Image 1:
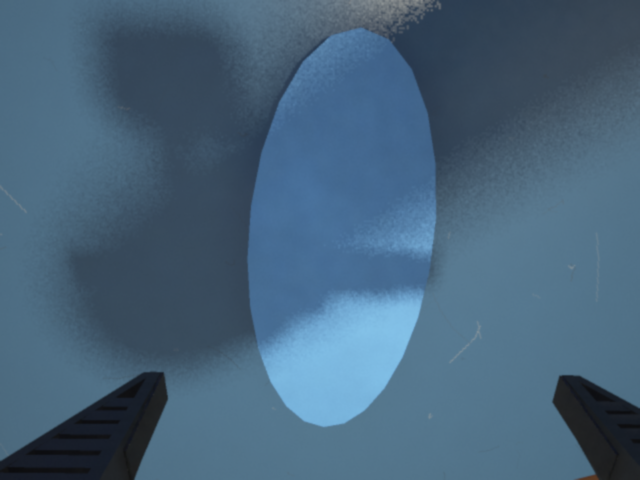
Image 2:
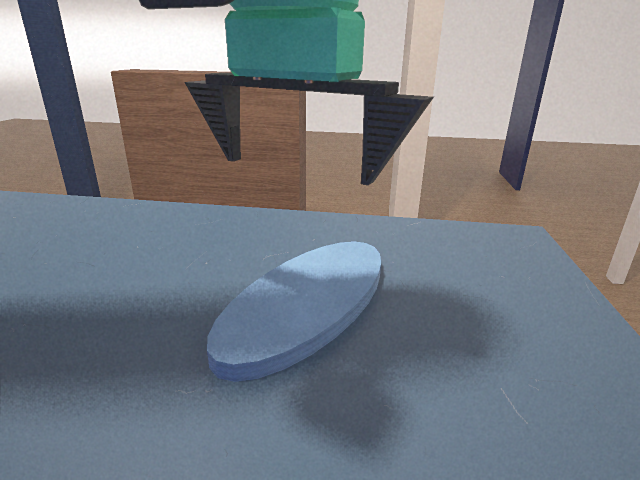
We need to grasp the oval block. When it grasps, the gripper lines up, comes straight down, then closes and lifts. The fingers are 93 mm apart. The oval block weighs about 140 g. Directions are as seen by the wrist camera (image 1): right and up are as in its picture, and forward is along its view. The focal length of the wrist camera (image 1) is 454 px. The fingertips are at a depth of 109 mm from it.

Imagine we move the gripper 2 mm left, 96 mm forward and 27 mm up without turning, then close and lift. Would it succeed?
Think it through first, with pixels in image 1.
Open fingertips: (233, 258) and (439, 259)
Their height above the table: 8 mm
Way in: clear.
The fingers overlap it by 5 mm from their tips.
Width at the pads: 79 mm
Once gripped, the pads press on it head-on.
Weight: about 140 g
Center of mass: (338, 258), 2 mm horizontally from the middle of where it's gripped
The pads can hold that.
Answer: Yes.

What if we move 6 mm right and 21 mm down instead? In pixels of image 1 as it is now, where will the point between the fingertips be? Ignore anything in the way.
(387, 473)

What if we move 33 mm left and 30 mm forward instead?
(244, 355)

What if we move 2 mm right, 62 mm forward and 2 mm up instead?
(350, 327)

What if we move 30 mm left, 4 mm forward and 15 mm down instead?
(237, 444)

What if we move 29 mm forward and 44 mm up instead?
(352, 211)

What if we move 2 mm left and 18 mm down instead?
(352, 462)
